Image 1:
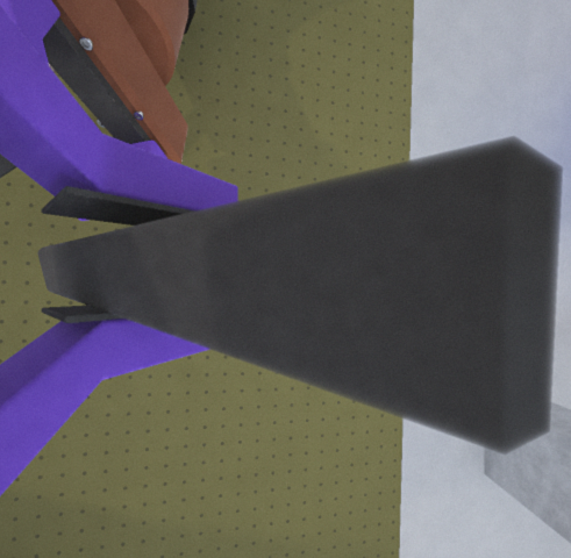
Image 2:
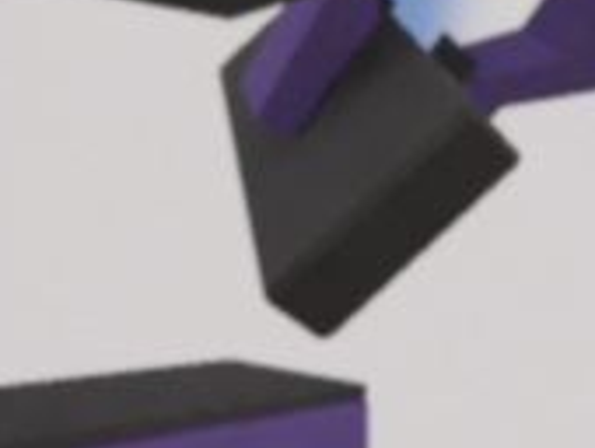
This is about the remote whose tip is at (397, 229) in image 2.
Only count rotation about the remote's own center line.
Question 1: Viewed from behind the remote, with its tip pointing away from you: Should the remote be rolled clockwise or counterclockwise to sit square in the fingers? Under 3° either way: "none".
clockwise

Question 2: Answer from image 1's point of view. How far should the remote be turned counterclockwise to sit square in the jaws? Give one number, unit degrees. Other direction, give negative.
-11.3

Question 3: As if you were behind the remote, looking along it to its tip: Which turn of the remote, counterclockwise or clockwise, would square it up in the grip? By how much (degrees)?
clockwise, 11.3°

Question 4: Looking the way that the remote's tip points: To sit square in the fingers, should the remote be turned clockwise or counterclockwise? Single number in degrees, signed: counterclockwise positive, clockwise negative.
-11.3
